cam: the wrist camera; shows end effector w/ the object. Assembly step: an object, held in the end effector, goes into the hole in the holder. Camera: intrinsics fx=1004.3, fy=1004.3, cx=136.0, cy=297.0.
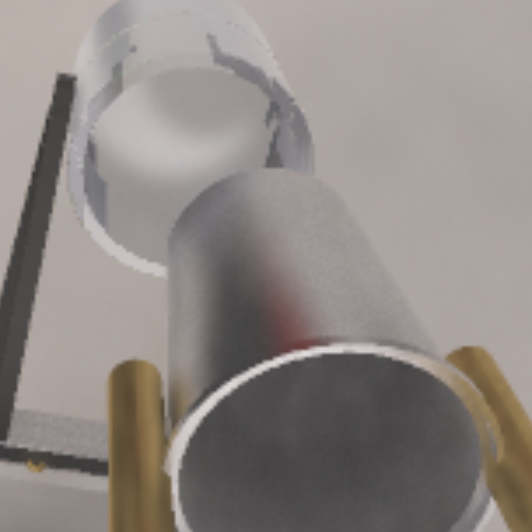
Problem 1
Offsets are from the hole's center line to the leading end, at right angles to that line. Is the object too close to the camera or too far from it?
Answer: Too far
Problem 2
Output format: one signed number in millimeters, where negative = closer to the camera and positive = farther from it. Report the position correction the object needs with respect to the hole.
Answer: -8.5
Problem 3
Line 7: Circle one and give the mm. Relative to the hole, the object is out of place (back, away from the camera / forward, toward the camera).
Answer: Back, away from the camera, 8.5 mm
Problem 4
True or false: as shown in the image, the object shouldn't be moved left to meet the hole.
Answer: False
